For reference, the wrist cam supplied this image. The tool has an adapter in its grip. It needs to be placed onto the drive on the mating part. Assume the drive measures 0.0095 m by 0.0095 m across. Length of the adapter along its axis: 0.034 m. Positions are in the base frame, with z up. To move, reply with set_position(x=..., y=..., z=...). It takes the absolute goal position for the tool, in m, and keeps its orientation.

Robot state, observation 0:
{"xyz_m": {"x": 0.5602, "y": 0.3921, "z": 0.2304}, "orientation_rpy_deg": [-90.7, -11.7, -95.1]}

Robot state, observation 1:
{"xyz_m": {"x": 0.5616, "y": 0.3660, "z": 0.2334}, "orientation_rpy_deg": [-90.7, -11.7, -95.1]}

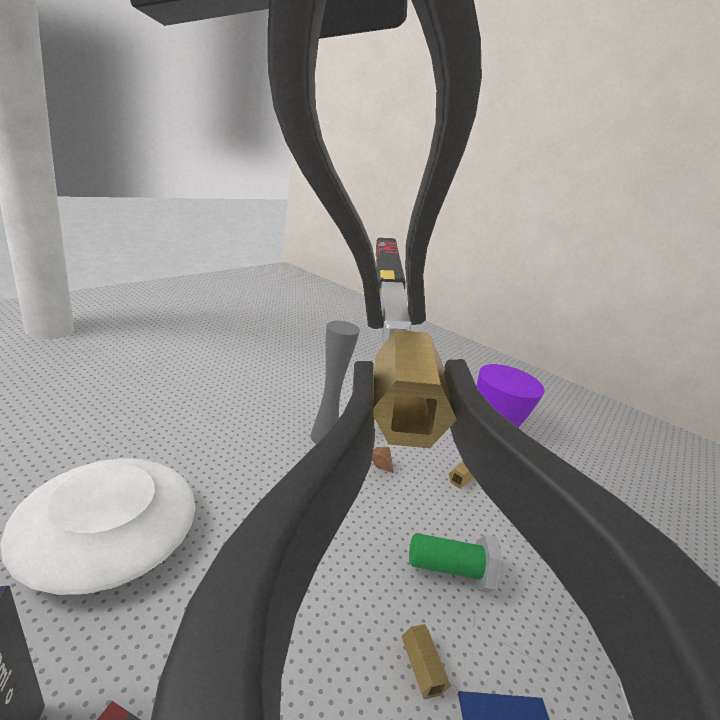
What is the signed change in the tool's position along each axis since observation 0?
{"x": 0.0014, "y": -0.0261, "z": 0.0030}
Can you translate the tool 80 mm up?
set_position(x=0.5616, y=0.3660, z=0.3134)
